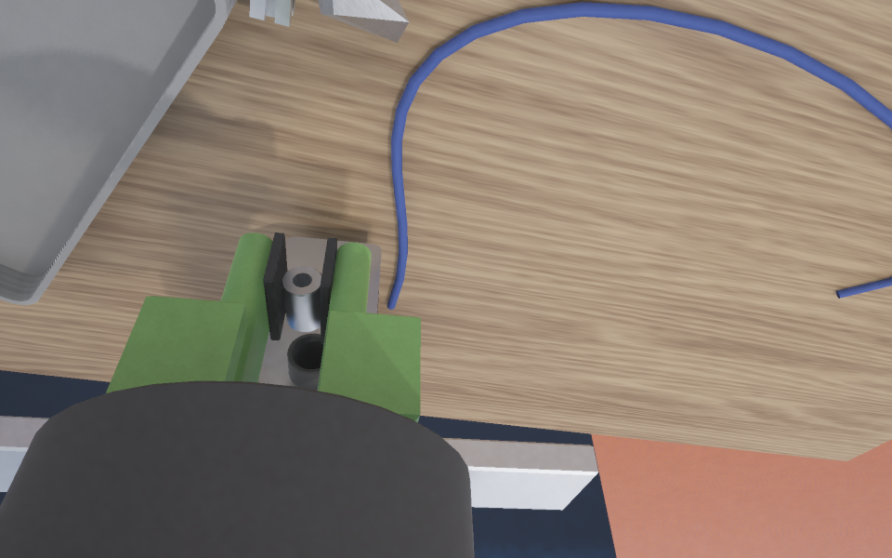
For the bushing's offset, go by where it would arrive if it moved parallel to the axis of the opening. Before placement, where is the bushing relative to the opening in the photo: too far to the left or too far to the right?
It's too far to the left.

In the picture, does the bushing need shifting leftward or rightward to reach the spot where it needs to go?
It needs shifting rightward.

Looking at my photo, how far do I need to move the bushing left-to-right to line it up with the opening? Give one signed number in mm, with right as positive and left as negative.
+1.2 mm

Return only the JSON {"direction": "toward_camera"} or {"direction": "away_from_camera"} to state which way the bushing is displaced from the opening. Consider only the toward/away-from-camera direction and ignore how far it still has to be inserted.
{"direction": "toward_camera"}

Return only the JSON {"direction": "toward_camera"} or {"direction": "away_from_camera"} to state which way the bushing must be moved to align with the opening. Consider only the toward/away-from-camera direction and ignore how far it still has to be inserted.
{"direction": "away_from_camera"}

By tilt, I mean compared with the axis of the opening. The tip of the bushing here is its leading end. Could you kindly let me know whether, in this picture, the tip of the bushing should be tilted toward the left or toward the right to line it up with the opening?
The tip should be tilted toward the left.
